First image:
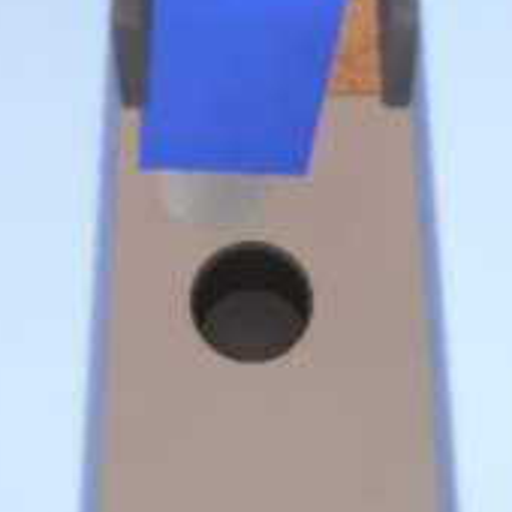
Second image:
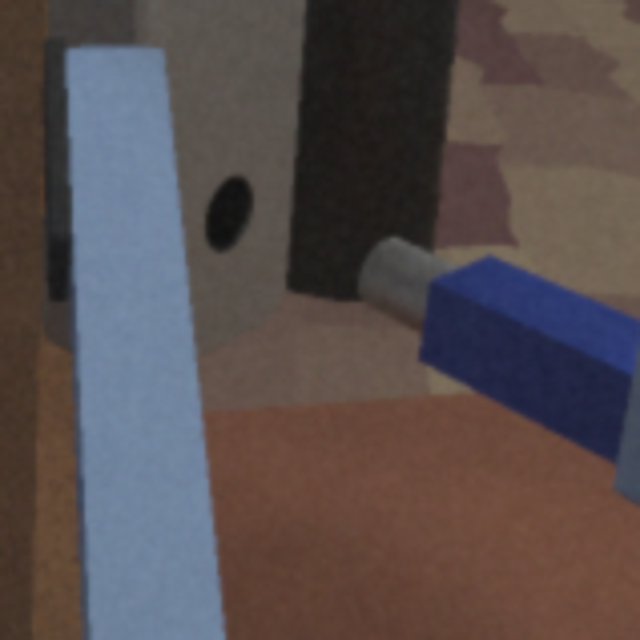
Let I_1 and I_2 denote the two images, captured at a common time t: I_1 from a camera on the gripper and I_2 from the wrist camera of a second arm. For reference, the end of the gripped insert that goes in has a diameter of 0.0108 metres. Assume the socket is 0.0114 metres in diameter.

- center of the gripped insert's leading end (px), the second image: (381, 271)
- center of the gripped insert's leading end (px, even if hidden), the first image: (212, 175)
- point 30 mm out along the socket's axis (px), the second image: (404, 276)
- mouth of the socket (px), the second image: (229, 213)
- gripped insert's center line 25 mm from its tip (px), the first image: (234, 25)

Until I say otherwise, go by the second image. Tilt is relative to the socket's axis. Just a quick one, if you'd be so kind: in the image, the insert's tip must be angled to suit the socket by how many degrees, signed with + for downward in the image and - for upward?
+5°

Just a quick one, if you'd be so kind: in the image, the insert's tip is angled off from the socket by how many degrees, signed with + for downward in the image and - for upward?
-5°
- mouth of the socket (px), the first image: (251, 300)
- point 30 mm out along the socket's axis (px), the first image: (247, 172)
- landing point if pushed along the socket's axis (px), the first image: (219, 279)

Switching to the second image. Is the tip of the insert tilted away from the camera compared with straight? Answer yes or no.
yes

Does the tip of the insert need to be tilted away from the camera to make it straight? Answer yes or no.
no

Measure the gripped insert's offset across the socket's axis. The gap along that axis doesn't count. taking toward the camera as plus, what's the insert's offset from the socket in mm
-4 mm
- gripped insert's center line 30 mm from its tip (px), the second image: (577, 366)
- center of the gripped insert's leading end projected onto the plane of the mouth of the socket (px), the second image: (241, 221)
